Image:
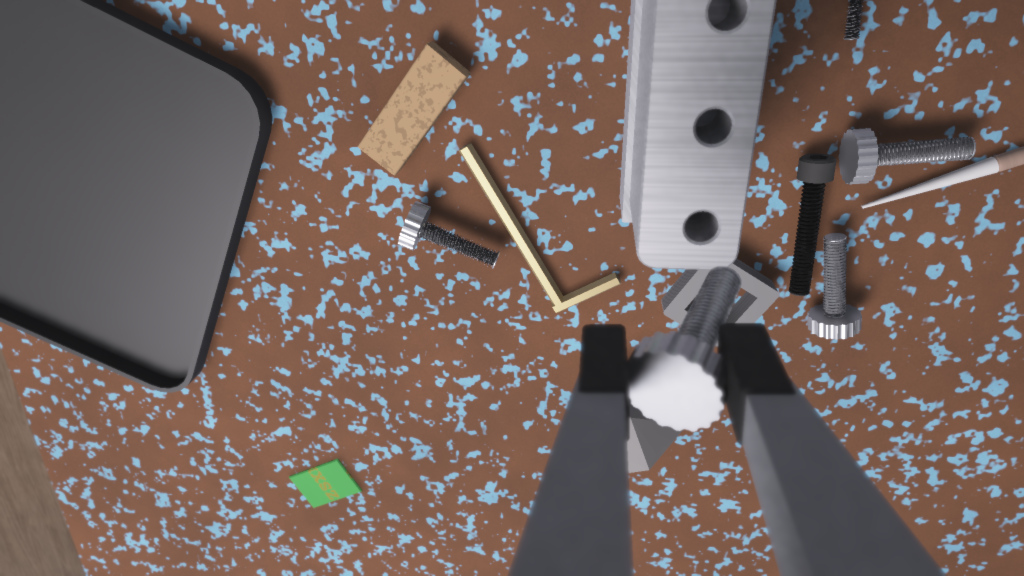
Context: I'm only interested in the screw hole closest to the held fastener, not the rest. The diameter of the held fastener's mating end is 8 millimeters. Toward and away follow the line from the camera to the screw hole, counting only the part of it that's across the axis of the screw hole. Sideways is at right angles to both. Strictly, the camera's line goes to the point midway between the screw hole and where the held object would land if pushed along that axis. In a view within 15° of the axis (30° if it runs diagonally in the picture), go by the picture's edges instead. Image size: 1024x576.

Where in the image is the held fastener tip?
(724, 280)
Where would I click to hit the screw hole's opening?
(701, 227)
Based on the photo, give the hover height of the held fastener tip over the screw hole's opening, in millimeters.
35
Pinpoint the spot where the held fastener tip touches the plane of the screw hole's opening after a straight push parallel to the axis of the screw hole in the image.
(702, 227)
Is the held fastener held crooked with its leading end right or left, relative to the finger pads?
right
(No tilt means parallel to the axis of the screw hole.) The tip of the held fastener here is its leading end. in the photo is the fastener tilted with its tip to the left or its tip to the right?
right
